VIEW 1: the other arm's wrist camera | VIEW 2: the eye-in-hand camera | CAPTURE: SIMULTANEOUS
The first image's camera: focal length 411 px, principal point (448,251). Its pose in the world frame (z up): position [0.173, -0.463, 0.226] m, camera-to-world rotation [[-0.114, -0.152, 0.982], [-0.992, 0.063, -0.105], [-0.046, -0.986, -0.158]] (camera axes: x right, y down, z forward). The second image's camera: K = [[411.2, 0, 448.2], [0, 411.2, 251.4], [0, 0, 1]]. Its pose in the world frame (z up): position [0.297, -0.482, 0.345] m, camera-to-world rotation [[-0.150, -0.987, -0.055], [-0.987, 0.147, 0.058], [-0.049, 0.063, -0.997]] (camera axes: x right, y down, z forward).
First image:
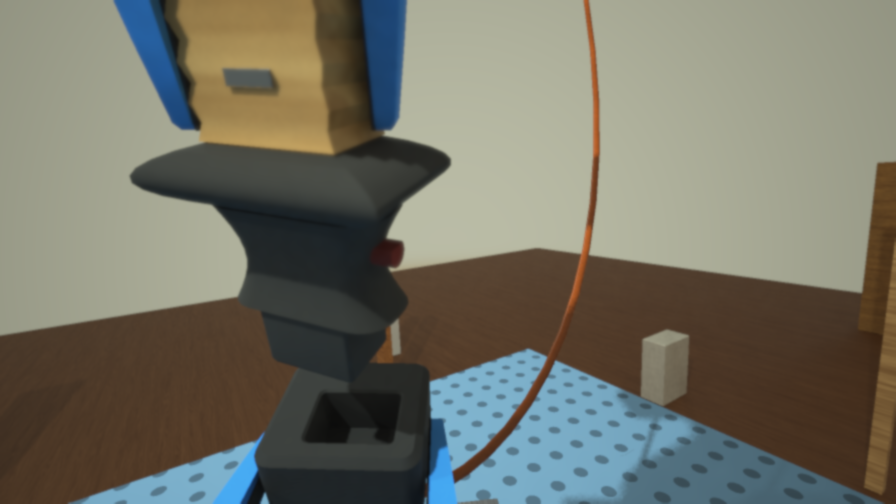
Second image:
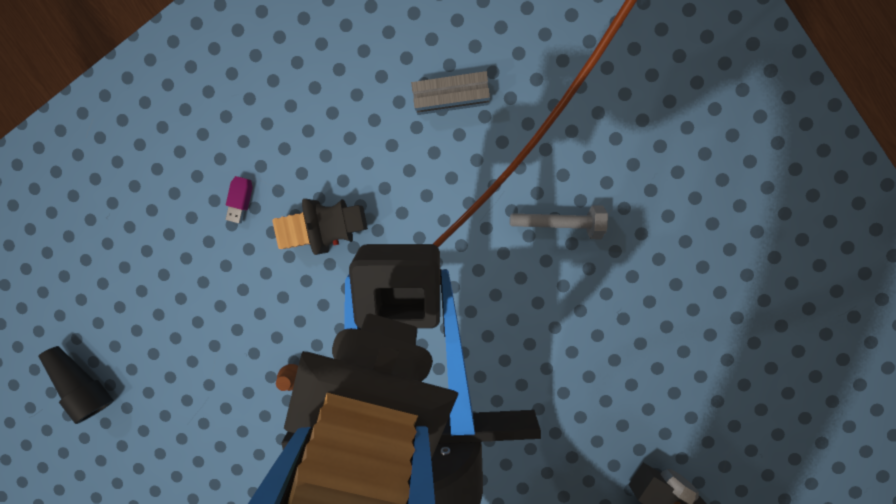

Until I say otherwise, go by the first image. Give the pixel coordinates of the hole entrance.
(355,414)
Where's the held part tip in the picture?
(331,350)
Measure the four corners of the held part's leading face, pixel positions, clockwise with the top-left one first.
(273,360), (314,322), (386,340), (352,383)
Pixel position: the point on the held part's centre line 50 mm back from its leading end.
(290,108)
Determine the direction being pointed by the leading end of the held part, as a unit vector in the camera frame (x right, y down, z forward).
[0.00, 0.89, 0.46]
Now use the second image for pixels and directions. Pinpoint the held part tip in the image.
(387,334)
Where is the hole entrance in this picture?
(400,304)
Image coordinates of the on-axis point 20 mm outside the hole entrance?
(394,330)
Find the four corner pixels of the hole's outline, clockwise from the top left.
(374,288), (423,288), (424,319), (377,320)
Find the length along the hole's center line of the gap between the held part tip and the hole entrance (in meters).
0.0212 m
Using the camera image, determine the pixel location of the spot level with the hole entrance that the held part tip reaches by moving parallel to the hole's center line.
(394,307)
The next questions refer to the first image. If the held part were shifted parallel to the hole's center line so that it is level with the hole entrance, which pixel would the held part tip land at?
(343,419)
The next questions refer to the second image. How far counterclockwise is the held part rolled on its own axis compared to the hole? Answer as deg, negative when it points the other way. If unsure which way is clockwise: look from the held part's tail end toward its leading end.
-19
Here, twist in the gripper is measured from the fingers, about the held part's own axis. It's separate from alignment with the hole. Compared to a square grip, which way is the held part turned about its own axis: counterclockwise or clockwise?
Clockwise
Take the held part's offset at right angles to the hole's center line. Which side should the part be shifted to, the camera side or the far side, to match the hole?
The camera side, 1.9 mm.
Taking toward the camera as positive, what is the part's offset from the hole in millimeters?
-1.9 mm
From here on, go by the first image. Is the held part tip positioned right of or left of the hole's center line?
Left
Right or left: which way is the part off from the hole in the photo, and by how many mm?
Left, 2.8 mm
